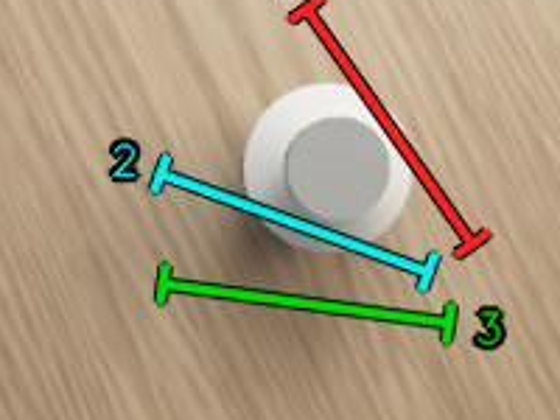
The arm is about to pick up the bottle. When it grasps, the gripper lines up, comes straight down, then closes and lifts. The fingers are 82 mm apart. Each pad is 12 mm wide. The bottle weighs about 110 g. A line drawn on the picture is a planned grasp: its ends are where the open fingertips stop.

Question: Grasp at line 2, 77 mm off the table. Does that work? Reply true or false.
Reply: false
